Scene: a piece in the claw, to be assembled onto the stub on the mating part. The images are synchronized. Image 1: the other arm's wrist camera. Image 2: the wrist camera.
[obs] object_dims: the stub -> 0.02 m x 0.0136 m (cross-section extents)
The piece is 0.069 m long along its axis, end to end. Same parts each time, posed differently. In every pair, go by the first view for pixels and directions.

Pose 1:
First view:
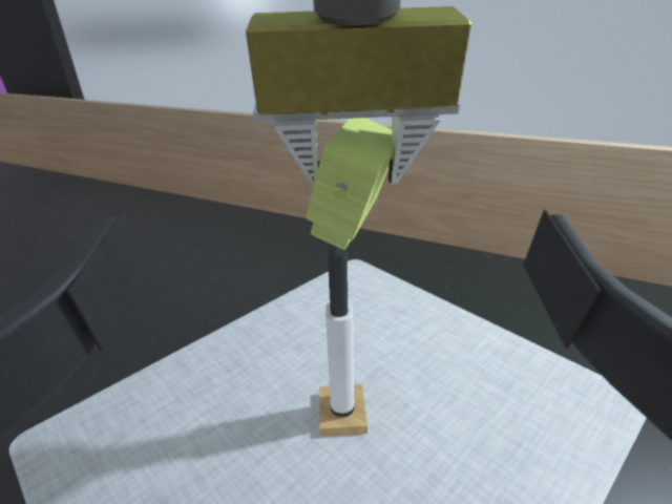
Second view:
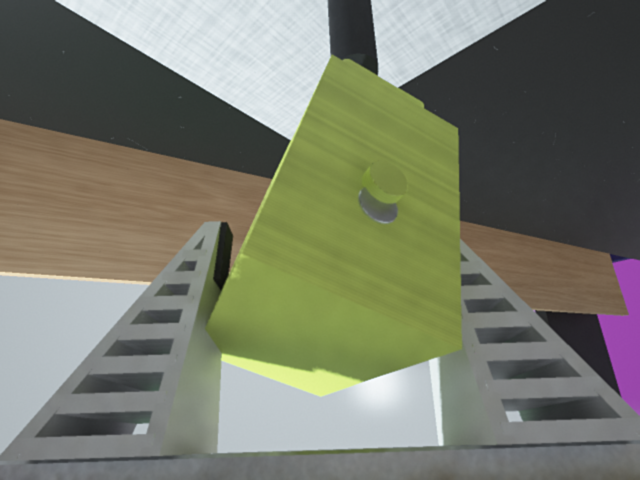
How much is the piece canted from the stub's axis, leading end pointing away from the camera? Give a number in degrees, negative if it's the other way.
18

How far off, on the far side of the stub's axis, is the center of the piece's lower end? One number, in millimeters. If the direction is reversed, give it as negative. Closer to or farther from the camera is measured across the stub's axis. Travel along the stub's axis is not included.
2.3

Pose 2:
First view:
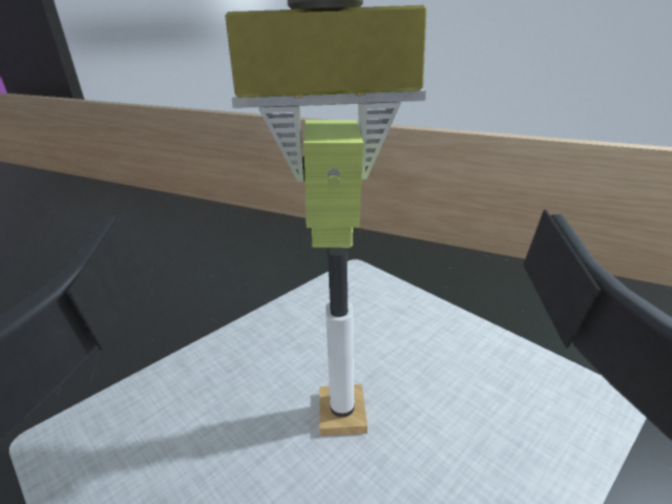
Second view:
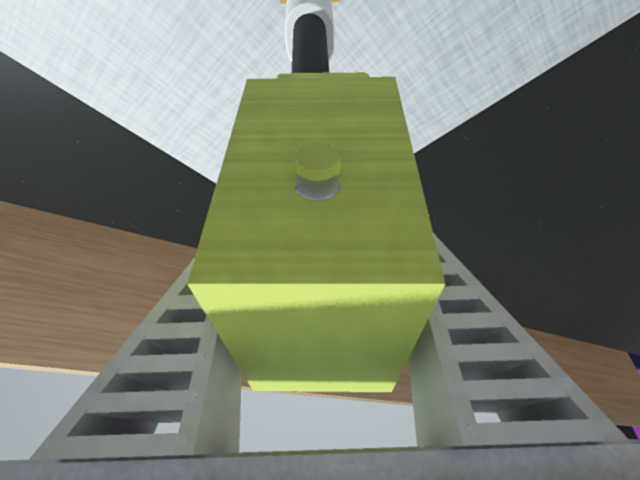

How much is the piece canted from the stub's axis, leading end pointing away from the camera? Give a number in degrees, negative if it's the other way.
2

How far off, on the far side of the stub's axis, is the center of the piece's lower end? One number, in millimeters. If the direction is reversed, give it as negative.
-3.7

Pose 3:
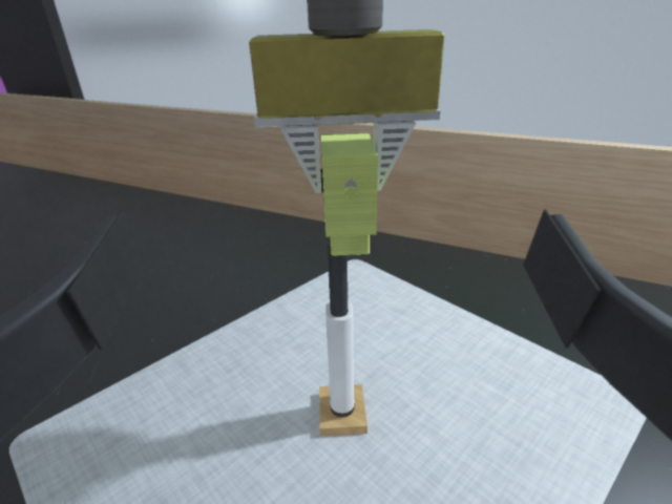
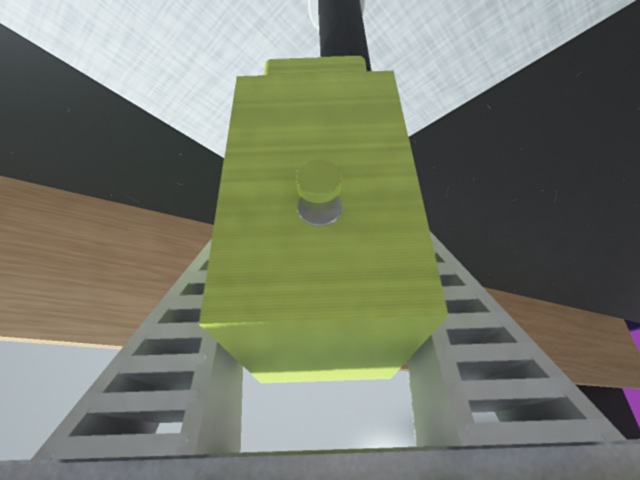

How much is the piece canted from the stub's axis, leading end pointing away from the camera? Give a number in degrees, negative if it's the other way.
0

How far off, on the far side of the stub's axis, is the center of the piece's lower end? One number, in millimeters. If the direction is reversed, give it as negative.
5.0

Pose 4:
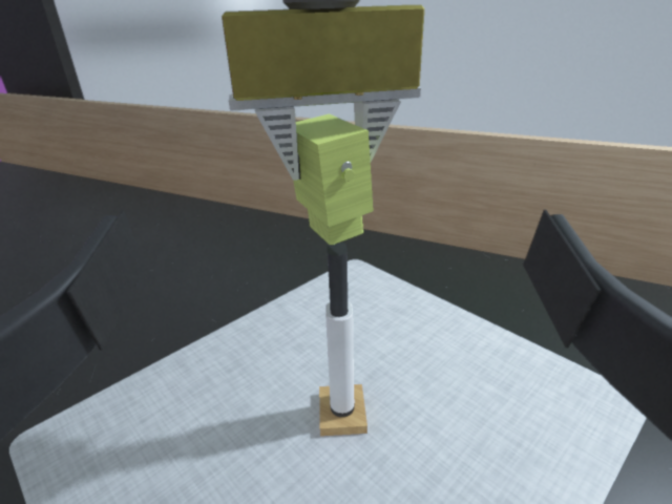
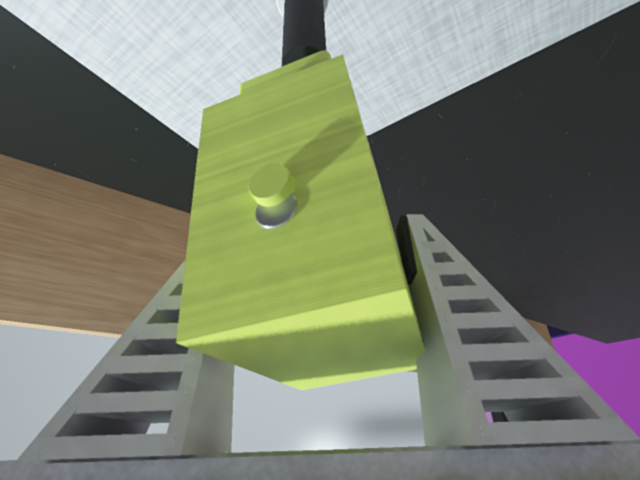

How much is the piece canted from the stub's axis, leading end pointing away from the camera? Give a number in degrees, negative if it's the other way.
4

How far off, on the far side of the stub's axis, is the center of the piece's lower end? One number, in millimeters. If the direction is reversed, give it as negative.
2.8

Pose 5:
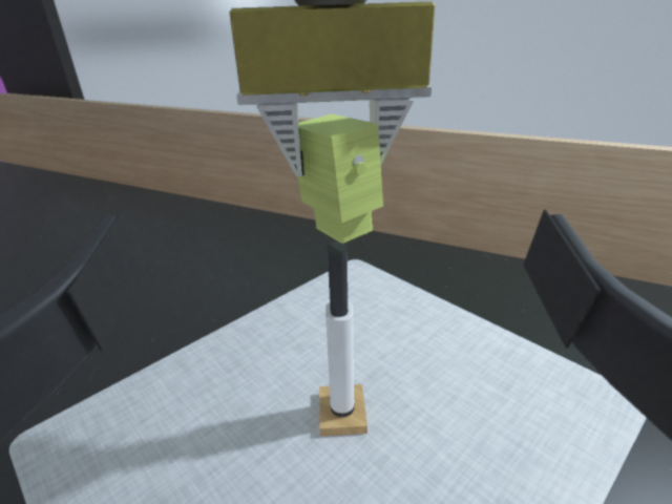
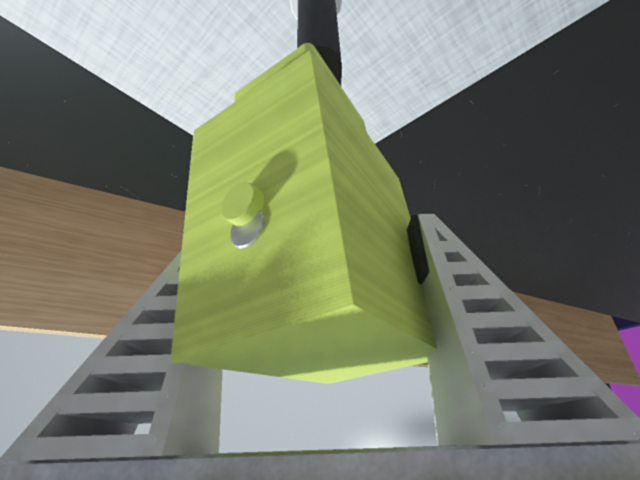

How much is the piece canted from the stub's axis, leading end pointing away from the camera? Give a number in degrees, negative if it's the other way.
0

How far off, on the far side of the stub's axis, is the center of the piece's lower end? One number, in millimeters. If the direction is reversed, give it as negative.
0.3

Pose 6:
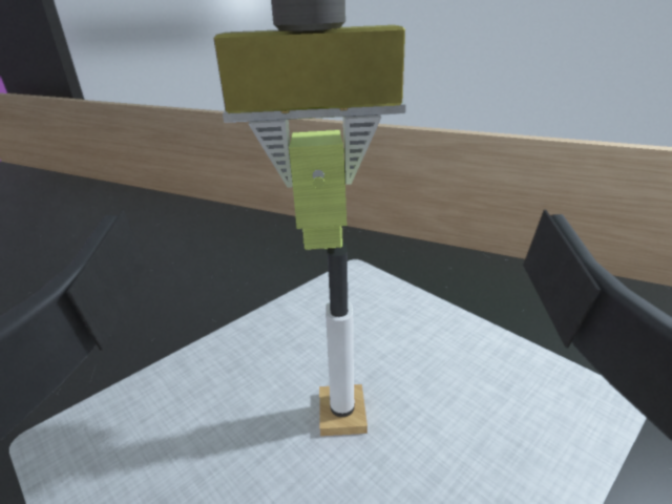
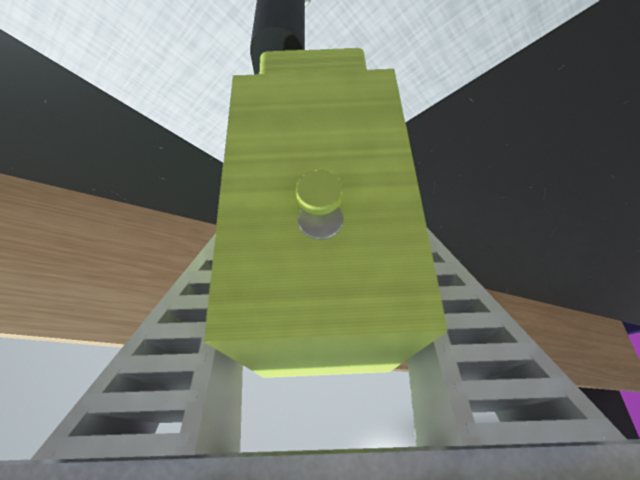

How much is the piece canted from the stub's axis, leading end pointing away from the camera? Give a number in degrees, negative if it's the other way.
-4

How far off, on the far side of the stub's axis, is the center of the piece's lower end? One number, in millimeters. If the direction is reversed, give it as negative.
8.8
